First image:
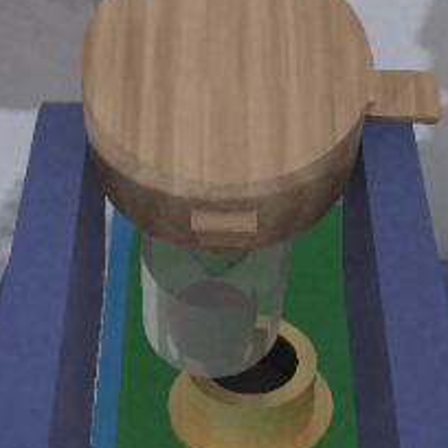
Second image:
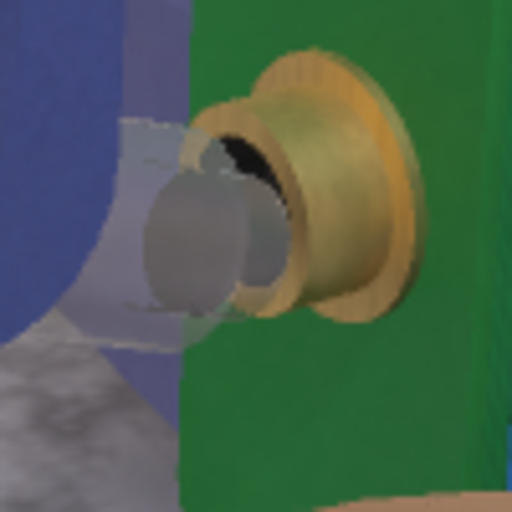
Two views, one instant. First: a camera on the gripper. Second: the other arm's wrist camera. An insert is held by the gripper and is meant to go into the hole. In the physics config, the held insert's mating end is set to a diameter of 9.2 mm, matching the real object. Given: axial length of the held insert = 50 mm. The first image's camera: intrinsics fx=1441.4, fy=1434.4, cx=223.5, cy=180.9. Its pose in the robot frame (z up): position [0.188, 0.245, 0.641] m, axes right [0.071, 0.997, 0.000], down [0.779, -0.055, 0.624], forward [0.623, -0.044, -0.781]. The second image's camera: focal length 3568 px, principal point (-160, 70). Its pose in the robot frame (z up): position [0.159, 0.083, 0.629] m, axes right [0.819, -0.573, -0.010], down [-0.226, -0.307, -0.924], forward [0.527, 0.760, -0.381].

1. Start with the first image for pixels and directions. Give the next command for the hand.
Tilt the insert's rear end 2 degrees to the left and 20 degrees further from the camera, pivoting on its tip. Move the insert 4.3 mm to the right. Then slide it straight in.
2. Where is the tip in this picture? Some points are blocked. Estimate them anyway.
(210, 338)
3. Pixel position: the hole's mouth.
(251, 360)
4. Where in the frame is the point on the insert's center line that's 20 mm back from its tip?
(215, 246)
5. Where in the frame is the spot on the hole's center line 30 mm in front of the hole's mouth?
(254, 136)
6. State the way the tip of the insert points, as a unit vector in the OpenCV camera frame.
[-0.03, 0.53, 0.85]
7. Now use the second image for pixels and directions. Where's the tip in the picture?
(245, 248)
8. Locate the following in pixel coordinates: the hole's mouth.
(242, 211)
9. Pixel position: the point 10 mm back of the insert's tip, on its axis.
(120, 232)
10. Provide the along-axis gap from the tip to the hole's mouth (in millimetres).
3.0
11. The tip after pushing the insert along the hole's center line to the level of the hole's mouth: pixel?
(283, 238)
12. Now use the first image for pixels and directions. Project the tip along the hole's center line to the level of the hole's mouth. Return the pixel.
(210, 358)
